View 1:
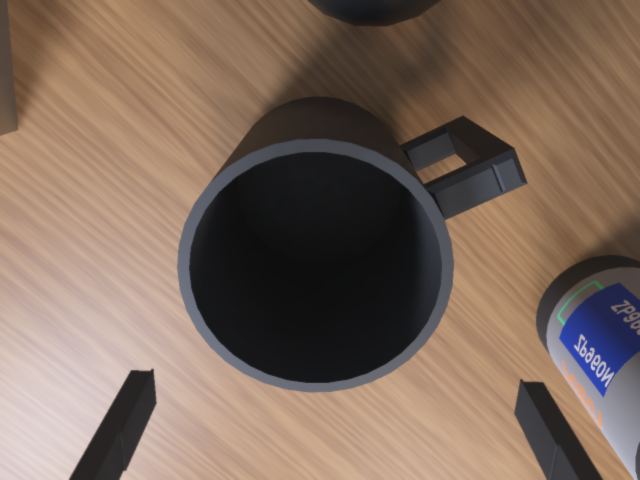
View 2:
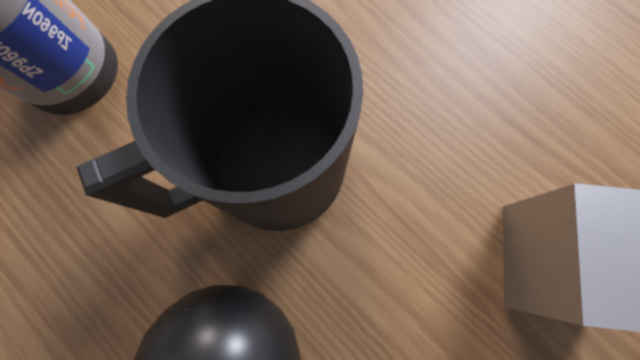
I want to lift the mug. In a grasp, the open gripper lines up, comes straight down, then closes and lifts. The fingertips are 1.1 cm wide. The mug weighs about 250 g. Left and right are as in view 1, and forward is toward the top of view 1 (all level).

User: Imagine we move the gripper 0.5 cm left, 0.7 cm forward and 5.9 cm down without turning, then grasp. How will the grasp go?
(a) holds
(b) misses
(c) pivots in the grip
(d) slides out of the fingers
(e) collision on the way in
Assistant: a
